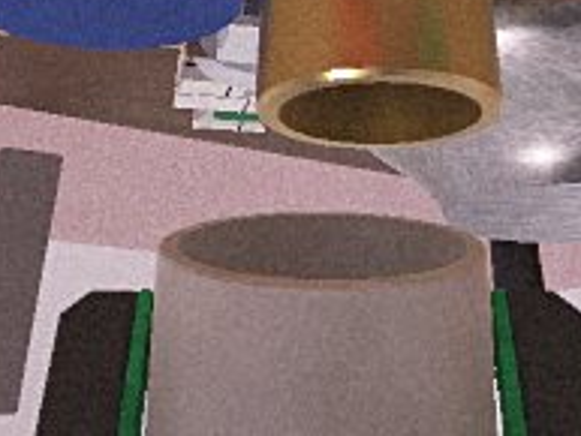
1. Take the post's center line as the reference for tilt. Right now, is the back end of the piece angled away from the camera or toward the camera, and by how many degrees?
Away from the camera, 21 degrees
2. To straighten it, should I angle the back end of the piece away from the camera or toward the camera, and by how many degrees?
Toward the camera, 21 degrees
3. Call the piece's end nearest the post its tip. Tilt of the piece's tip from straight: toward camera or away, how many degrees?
Toward, 21°
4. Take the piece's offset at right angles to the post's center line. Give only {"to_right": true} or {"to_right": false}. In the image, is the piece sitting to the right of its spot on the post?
{"to_right": false}
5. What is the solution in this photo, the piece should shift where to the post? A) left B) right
B
